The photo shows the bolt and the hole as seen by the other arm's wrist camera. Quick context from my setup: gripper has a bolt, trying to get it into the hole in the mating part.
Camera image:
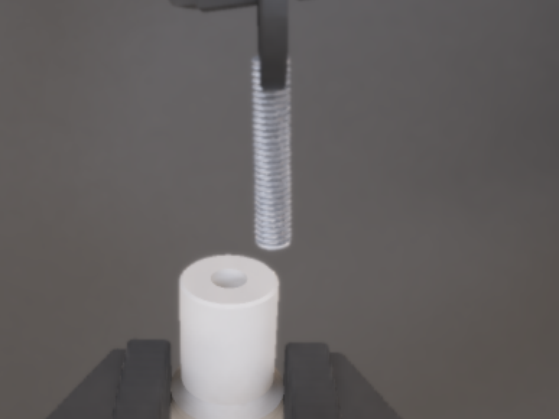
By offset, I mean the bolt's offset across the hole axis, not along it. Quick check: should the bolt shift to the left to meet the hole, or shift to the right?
It should shift to the left.
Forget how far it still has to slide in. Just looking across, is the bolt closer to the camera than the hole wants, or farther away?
closer
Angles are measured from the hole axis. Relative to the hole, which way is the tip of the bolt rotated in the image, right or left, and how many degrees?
Right, 3 degrees
